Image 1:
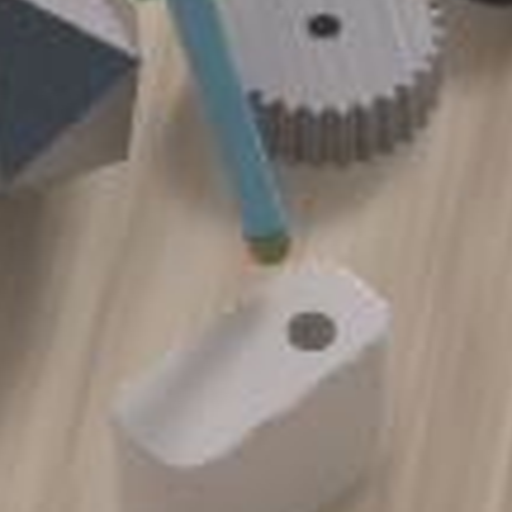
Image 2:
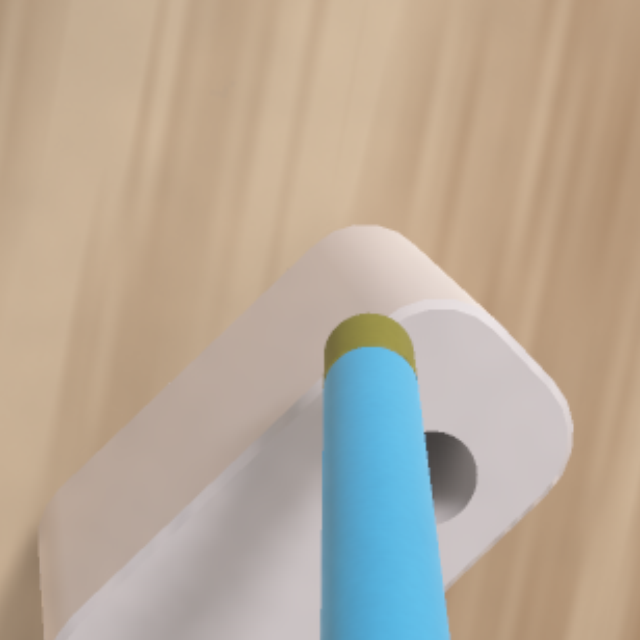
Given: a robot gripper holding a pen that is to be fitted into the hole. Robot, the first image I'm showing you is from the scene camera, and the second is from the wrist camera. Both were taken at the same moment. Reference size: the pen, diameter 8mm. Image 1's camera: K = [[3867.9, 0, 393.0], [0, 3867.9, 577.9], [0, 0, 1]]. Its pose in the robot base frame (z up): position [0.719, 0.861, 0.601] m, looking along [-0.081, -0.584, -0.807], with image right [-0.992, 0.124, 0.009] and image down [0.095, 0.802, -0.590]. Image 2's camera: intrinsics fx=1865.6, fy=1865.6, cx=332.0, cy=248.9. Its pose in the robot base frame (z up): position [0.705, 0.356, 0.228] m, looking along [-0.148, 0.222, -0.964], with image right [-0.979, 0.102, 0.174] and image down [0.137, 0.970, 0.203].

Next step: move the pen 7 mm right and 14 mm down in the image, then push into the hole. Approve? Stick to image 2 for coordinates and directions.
Not yet. Tilt the pen's tail end 10 degrees right and 4 degrees up in the image, pivoting on its leading end. Then make that move, and guide it straight in.
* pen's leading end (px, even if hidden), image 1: [272, 250]
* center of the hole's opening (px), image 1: [311, 331]
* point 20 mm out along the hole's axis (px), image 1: [310, 258]
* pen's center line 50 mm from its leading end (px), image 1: [216, 78]
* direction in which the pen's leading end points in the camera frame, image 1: [0.16, 0.51, 0.84]
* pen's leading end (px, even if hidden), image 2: [368, 352]
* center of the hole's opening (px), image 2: [429, 478]
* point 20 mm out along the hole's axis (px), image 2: [483, 555]
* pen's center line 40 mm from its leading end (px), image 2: [379, 548]
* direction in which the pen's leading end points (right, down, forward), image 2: [0.00, -0.28, 0.96]
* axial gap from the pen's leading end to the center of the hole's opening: 6 mm
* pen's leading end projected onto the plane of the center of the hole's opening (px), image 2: [356, 336]
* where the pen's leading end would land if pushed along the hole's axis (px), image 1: [272, 271]

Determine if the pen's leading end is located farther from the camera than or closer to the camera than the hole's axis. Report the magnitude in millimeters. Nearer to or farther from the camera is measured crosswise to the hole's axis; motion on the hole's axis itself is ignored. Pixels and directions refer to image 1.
farther, 14 mm
